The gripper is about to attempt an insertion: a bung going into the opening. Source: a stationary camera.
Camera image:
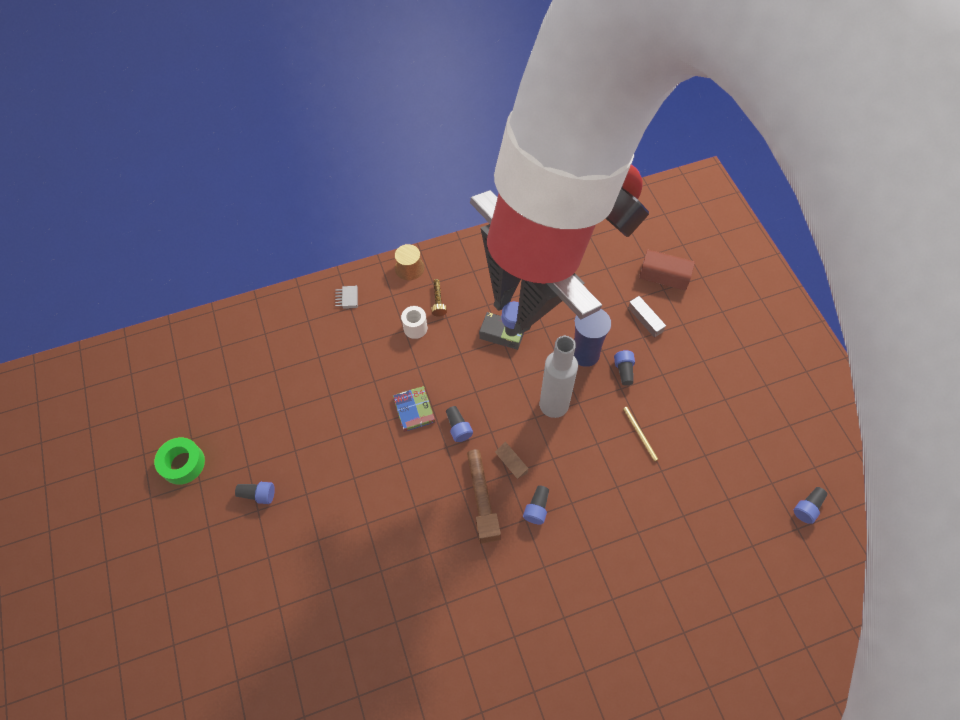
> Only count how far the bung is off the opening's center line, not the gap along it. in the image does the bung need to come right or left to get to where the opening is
right
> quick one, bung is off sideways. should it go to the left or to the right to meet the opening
to the right
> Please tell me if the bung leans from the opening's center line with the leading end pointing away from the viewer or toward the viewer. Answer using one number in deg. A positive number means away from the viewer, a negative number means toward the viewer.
2
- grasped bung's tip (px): [511, 330]
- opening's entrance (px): [565, 344]
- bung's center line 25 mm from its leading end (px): [514, 314]
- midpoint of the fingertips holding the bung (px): [511, 317]
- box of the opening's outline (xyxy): [556, 337, 573, 351]
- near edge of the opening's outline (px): [564, 351]
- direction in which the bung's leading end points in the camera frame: [-0.03, 0.43, 0.90]
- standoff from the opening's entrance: 10 mm
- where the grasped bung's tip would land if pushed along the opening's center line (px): [511, 337]
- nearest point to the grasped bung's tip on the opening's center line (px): [566, 337]
